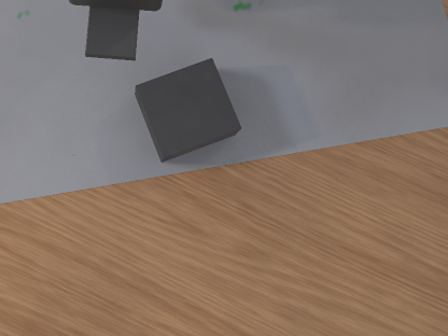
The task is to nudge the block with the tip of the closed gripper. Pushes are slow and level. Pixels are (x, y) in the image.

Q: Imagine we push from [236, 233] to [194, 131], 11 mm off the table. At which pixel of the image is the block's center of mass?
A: [186, 110]

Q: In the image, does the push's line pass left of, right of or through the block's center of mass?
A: Through it

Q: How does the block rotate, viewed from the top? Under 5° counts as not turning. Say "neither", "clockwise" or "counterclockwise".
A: neither
